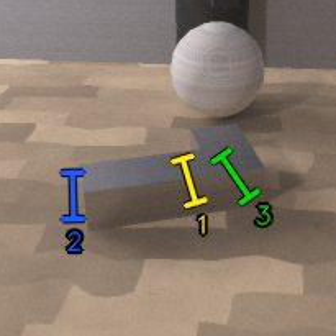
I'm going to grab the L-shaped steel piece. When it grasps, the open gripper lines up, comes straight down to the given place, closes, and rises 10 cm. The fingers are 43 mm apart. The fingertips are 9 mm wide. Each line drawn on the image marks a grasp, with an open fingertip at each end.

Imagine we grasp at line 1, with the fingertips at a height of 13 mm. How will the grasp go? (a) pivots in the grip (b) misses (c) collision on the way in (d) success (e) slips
d
